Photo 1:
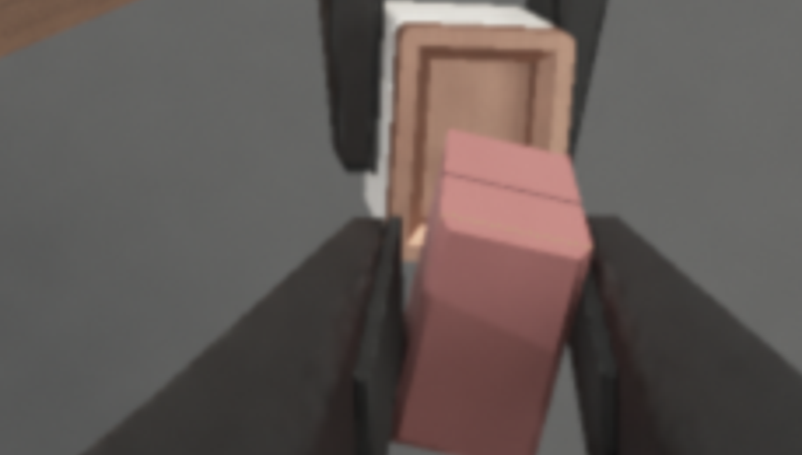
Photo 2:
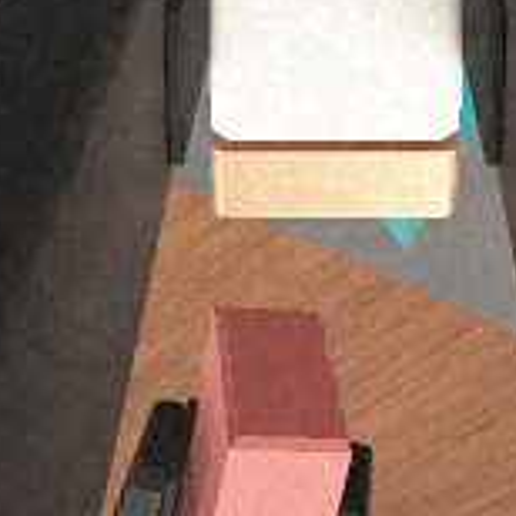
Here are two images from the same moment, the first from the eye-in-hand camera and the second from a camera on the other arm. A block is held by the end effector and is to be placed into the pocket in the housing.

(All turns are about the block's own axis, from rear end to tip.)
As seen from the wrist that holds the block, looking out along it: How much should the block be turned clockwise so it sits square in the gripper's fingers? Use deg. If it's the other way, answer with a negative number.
-14
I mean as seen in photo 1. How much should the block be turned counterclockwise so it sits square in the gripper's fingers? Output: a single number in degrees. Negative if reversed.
14
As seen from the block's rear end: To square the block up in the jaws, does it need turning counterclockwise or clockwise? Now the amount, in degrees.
14° counterclockwise
